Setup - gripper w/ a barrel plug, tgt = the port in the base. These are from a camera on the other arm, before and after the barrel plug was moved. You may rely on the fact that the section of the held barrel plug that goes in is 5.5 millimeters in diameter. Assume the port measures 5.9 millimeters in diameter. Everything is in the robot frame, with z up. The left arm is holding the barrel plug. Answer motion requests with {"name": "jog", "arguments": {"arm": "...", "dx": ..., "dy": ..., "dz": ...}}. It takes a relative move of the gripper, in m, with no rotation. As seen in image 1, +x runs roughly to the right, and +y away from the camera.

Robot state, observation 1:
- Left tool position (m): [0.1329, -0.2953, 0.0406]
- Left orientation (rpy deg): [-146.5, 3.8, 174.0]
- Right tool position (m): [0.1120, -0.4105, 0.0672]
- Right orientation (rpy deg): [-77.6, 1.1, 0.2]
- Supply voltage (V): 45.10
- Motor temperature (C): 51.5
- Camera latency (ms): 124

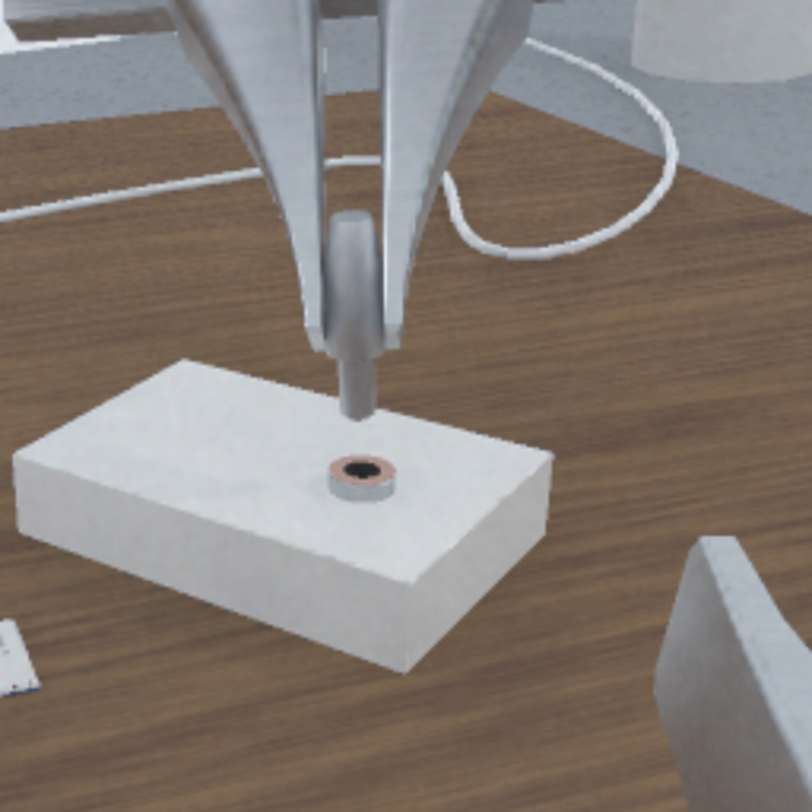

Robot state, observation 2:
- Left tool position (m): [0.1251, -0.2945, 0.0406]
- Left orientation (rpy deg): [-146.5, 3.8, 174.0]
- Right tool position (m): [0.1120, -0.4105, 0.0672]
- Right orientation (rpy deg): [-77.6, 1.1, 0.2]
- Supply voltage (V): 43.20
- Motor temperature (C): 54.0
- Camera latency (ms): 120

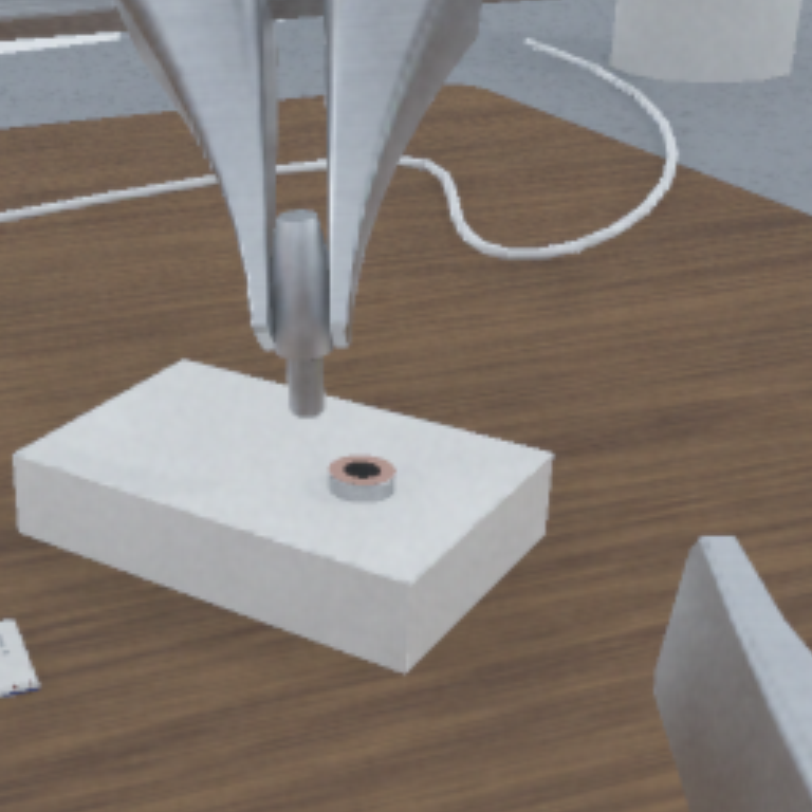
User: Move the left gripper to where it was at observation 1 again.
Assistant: {"name": "jog", "arguments": {"arm": "left", "dx": 0.0078, "dy": -0.0008, "dz": 0.0000}}
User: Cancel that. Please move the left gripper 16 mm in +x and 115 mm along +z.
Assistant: {"name": "jog", "arguments": {"arm": "left", "dx": 0.0160, "dy": 0.0000, "dz": 0.1150}}
